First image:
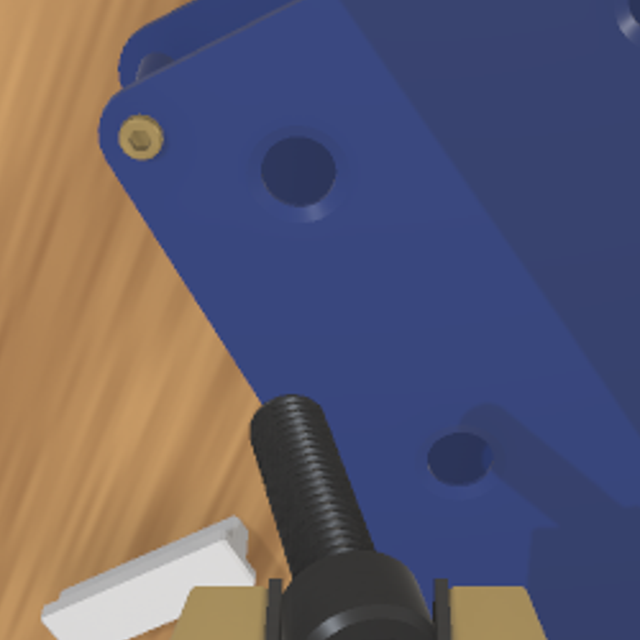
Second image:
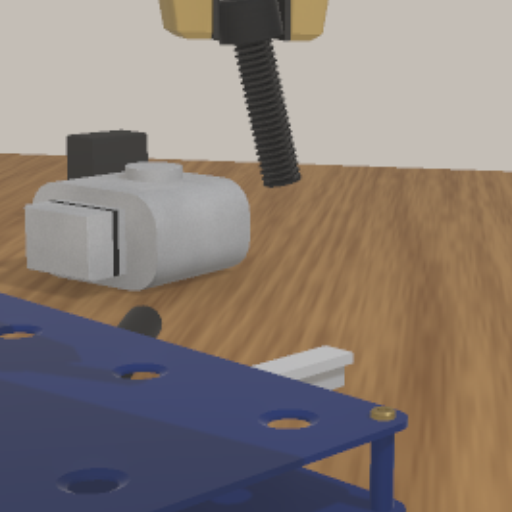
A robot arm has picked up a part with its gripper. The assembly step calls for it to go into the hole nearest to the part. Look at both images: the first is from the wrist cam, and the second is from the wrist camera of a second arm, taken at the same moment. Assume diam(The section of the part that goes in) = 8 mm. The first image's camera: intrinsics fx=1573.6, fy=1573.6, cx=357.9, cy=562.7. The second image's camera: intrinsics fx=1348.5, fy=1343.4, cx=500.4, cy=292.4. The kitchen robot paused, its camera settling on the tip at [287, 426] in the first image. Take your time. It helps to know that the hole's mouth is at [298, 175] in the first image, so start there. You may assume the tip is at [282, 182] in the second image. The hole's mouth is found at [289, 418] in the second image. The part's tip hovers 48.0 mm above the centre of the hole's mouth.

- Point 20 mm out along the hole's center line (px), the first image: [293, 252]
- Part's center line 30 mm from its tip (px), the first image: [352, 618]
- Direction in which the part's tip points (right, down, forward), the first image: [-0.22, -0.60, 0.77]
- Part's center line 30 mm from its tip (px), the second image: [250, 31]
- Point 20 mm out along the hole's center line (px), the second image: [289, 323]
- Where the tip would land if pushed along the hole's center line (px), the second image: [281, 412]
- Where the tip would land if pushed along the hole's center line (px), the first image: [301, 209]

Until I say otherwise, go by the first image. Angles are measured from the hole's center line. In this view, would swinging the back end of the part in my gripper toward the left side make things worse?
No

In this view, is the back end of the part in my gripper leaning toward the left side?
No

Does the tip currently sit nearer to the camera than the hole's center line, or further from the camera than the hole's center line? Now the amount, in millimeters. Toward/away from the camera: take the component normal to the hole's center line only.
Further, 4.4 mm

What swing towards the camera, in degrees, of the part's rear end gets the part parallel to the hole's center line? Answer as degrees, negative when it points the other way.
-1

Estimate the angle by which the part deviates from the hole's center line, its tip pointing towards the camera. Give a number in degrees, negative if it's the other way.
-1

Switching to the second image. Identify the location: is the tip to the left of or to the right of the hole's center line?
Left

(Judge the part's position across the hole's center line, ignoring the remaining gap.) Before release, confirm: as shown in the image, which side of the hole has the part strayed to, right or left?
Left
